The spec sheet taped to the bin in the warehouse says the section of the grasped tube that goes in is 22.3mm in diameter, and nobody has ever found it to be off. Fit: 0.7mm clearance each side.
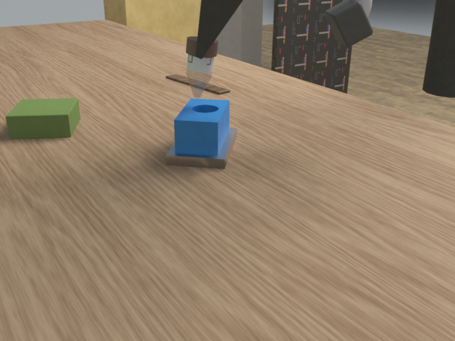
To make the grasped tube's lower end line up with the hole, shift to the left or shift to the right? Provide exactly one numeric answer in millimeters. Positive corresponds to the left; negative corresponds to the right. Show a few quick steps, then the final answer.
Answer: Leading end at [197, 97], hole at [205, 108]
Gap along the axis ≈ 8.2 mm
Pushed straight in, it lands at [197, 105]
Its miss has a component of 8.1 px to the left
Scale that way ≈ 1.14 px/mm
Offset = 8.1 / 1.14 = 7.1 mm
Final answer: -7.1
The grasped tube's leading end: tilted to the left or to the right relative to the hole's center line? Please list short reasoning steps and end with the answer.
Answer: Leading end at [197, 97]
30 mm back along its center line: [200, 63]
If it were straight, that would be at [196, 63]
The difference has a component of 3.9 px to the right
At about 1.17 px/mm, that's 3.9 / 1.17 = 3.3 mm
Its top leans asin(3.3 / 30) = 6° that way, so its leading end points to the left
Final answer: Left
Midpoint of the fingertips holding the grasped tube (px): [201, 54]
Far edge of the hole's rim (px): [205, 104]
